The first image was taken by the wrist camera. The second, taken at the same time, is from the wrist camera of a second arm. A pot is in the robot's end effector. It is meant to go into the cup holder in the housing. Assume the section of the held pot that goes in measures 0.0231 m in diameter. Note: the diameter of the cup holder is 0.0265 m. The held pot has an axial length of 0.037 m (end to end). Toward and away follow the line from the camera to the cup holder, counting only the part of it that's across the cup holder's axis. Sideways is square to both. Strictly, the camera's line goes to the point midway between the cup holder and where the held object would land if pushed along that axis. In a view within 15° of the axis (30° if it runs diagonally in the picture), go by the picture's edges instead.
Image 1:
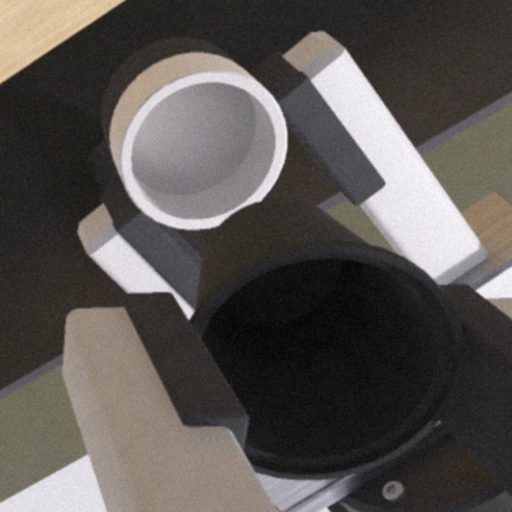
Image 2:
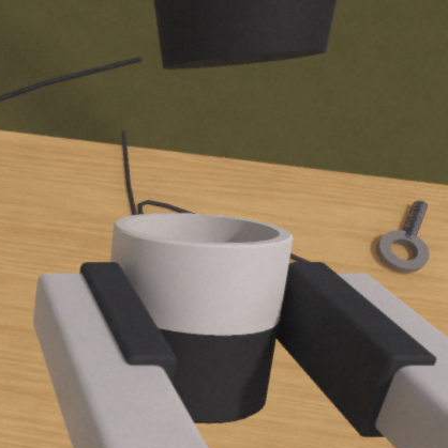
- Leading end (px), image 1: (272, 264)
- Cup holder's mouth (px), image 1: (202, 153)
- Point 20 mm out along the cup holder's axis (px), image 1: (226, 187)
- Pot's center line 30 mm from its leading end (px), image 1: (307, 347)
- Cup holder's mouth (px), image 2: (199, 227)
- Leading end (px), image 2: (240, 60)
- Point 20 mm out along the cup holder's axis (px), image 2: (213, 115)
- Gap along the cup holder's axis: 29.0 mm
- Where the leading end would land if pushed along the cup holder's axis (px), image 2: (216, 241)
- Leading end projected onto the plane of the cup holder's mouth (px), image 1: (232, 205)
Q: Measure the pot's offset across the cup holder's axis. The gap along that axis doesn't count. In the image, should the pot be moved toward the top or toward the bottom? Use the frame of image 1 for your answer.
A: Top
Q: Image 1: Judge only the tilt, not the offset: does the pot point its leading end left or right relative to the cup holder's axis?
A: Right
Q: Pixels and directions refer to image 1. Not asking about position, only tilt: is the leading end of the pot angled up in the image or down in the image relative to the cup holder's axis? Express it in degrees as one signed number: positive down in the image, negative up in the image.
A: 0
